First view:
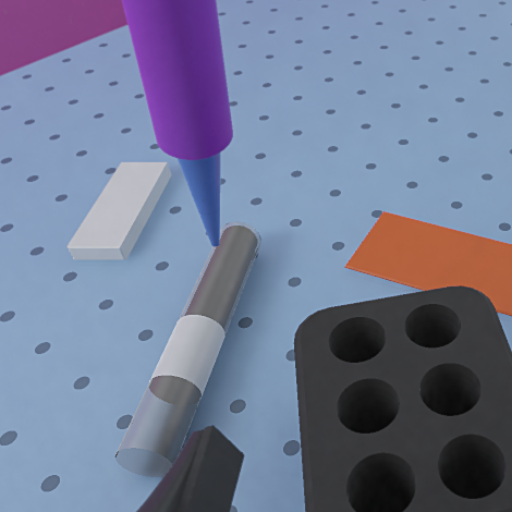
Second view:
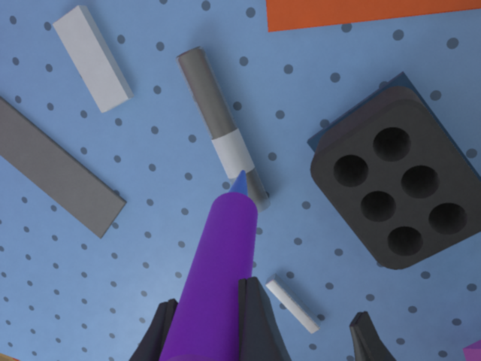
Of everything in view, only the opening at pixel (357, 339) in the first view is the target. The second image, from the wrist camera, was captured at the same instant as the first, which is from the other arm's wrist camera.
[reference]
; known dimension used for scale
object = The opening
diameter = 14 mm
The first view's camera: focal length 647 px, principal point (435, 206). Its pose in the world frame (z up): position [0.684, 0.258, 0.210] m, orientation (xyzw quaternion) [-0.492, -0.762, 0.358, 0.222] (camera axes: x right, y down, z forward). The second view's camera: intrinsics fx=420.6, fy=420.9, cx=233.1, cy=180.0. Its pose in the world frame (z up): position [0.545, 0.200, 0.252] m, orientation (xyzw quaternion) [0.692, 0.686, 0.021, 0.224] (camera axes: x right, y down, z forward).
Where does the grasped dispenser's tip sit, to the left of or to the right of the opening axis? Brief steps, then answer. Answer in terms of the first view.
Tip at (215, 243), opening at (357, 339)
Gap along the axis ≈ 13.9 mm
Pushed straight in, it lands at (227, 281)
Its miss has a component of 112.4 px left
Scale that way ≈ 4.02 px/mm
Offset = 112.4 / 4.02 = 28.0 mm
Answer: left
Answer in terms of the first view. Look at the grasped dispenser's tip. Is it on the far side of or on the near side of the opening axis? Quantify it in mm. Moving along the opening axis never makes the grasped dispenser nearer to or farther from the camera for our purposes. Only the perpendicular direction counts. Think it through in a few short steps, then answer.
The first view: tip at (215, 243), opening at (357, 339)
The second view: tip at (243, 172), opening at (350, 171)
Let g be the gap along the axis, d the offset away from the first view's camera, and s the offset to the right in the first view
s ≈ -28.0 mm
In the first view it looks 29.7 mm out along the axis: 0.63 g + 0.77 d + 0.11 s = 29.7
In the second view it looks 3.8 mm out along the axis: 0.32 g - 0.65 d - 0.69 s = 3.8
Solving: g = 14.3 mm, d = 30.9 mm
Answer: far side, 30.9 mm
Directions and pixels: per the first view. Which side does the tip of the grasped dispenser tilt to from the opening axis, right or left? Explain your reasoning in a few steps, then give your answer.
Tip at (215, 243)
50 mm back along its center line: (185, 83)
If it were straight, that would be at (158, 66)
The difference has a component of 24.8 px right
At about 5.24 px/mm, that's 24.8 / 5.24 = 4.7 mm
Its rear end leans asin(4.7 / 50) = 5° that way, so its tip points left
Answer: left
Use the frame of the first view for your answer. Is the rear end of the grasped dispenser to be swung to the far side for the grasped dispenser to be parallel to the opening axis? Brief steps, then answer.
If it were straight, the grasped dispenser would be seen about 50° from end-on
It's seen about 40° from end-on
Its rear end leans 50 - 40 = 10° to the near side, so its tip points to the far side
Answer: yes
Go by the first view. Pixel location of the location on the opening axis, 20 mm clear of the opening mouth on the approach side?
(349, 282)
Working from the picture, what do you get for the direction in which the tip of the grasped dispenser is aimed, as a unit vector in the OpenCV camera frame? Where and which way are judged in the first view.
[-0.13, 0.68, 0.72]
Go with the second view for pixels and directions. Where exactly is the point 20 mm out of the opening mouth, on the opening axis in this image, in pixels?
(349, 188)
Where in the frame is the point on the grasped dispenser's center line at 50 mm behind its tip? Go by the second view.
(229, 234)
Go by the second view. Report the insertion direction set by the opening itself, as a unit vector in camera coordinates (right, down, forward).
[0.28, -0.34, 0.90]
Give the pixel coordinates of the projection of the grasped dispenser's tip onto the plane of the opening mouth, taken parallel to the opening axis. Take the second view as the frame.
(251, 162)
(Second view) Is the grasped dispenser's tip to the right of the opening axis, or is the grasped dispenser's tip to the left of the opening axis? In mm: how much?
left, 39.4 mm
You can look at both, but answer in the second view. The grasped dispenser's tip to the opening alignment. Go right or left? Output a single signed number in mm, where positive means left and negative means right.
-39.4
